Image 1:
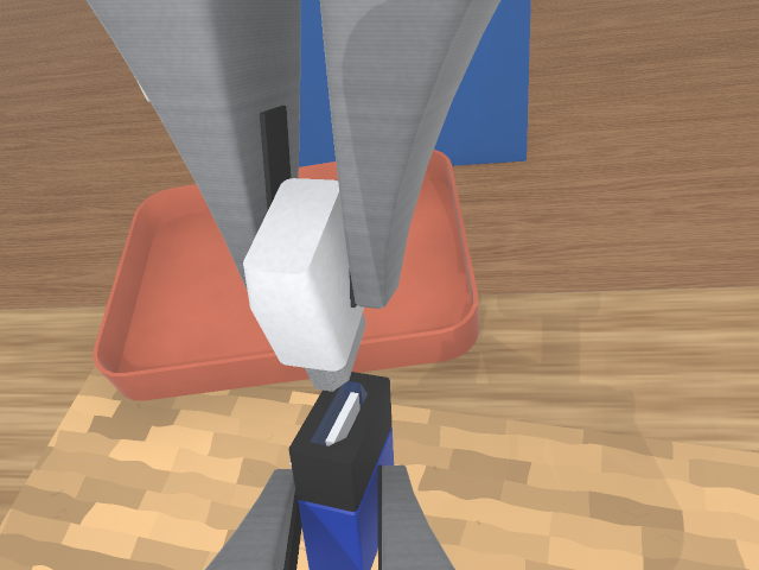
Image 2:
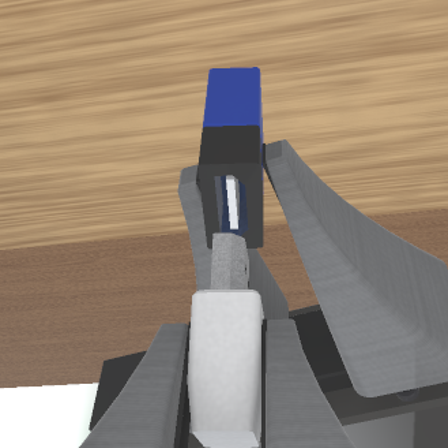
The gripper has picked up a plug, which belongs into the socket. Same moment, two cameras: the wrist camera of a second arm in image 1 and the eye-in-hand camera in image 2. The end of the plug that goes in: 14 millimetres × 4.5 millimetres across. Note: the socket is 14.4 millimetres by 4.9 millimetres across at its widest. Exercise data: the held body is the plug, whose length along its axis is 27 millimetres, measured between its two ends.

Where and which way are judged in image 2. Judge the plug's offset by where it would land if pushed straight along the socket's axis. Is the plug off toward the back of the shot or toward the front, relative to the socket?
Toward the front

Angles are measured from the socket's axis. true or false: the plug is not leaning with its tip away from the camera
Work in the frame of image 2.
true
